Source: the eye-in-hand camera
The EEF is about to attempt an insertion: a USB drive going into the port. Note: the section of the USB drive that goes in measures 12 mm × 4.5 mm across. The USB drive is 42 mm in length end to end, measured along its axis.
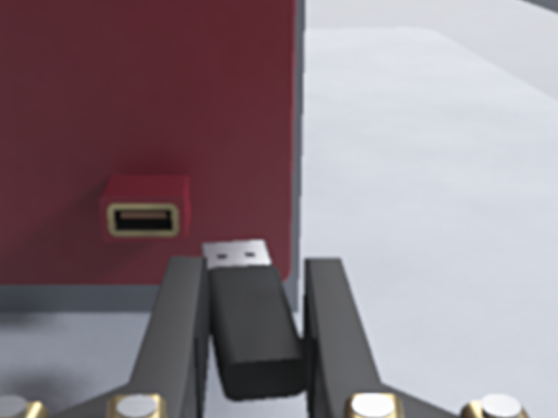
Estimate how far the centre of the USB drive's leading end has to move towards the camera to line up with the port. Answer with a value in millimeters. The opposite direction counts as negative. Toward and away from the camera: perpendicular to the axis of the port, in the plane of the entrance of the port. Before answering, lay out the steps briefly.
Leading end at (232, 252), port at (143, 220)
Gap along the axis ≈ 21.0 mm
Pushed straight in, it lands at (234, 212)
Its miss has a component of 24.3 px closer to the camera
Scale that way ≈ 4.35 px/mm
Offset = 24.3 / 4.35 = 5.6 mm
Answer: -5.6
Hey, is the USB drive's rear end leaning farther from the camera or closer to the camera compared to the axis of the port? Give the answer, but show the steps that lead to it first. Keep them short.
Leading end at (232, 252)
30 mm back along its center line: (254, 336)
If it were straight, that would be at (228, 325)
The difference has a component of 7.9 px farther from the camera
At about 5.35 px/mm, that's 7.9 / 5.35 = 1.5 mm
Its rear end leans asin(1.5 / 30) = 3° that way, so its leading end points closer to the camera
Answer: farther
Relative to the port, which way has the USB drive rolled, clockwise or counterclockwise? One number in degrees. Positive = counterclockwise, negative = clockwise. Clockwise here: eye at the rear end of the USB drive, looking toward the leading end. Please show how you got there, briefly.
Across its leading end, its midline runs from (201, 253) to (263, 250)
Matched to the port, that would run from (201, 253) to (263, 250)
So it's rolled about 0°
Answer: 0
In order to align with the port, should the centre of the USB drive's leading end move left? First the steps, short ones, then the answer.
Leading end at (232, 252), port at (143, 220)
Gap along the axis ≈ 21.0 mm
Pushed straight in, it lands at (234, 212)
Its miss has a component of 88.8 px right
Scale that way ≈ 4.69 px/mm
Offset = 88.8 / 4.69 = 18.9 mm
Answer: yes
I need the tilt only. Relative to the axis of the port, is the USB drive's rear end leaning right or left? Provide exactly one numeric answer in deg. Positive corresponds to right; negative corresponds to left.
9
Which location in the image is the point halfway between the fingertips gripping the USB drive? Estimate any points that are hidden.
(255, 305)
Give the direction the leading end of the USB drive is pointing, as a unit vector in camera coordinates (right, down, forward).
[-0.17, -0.51, 0.84]
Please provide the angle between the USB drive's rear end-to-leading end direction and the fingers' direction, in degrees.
9°
